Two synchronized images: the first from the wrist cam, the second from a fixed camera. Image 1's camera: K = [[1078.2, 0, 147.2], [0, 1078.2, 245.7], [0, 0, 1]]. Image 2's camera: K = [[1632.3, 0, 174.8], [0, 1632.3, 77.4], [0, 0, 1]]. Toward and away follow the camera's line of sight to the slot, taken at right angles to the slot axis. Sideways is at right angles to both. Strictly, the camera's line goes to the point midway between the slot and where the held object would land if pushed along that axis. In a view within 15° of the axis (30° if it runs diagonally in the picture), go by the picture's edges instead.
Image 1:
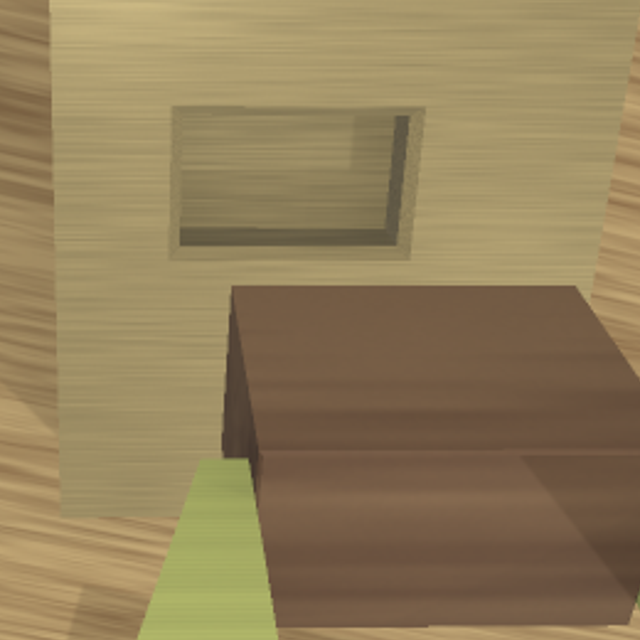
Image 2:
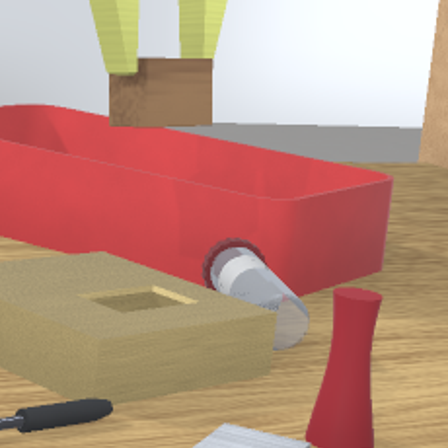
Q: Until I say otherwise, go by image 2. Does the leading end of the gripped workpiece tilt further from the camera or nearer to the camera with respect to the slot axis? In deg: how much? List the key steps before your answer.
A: If it were straight, the gripped workpiece would be seen about 82° from end-on
It's seen about 88° from end-on
Its rear end leans 88 - 82 = 6° further from the camera, so its leading end points nearer to the camera
=> 6° nearer

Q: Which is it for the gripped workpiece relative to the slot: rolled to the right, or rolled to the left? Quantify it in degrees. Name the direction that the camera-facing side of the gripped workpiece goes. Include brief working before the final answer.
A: Across its leading end, its midline runs from (127, 126) to (193, 124)
Matched to the slot, that would run from (127, 126) to (193, 124)
So it's rolled about 0°
=> 0°

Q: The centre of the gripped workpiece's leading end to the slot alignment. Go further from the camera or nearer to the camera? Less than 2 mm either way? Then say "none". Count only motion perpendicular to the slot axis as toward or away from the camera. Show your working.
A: Image 2: leading end at (161, 125), slot at (138, 298)
Image 1: leading end at (390, 366), slot at (294, 186)
Let g be the gap along the axis, d the offset away from image 2's camera, and s the offset to the right in image 2
s ≈ 1.4 mm
In image 2 it looks 67.7 mm out along the axis: 0.97 g + 0.25 d = 67.7
In image 1 it looks 0.8 mm across the axis (right is positive): -0.95 d - 0.3 s = 0.8
Solving: g = 70.1 mm, d = -1.3 mm
=> none

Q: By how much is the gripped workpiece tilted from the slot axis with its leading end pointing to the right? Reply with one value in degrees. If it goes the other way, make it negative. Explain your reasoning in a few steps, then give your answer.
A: Leading end at (161, 125)
20 mm back along its center line: (161, 75)
If it were straight, that would be at (166, 75)
The difference has a component of 5.5 px to the left
At about 2.55 px/mm, that's 5.5 / 2.55 = 2.2 mm
Its rear end leans asin(2.2 / 20) = 6° that way, so its leading end points to the right
=> 6
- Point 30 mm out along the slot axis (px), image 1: (325, 249)
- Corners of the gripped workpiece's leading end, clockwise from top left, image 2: (108, 126), (174, 124), (212, 125), (146, 127)
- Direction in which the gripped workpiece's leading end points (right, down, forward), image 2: [0.00, 1.00, 0.00]
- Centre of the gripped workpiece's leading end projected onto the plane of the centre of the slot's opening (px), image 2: (141, 299)
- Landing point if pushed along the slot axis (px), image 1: (294, 175)
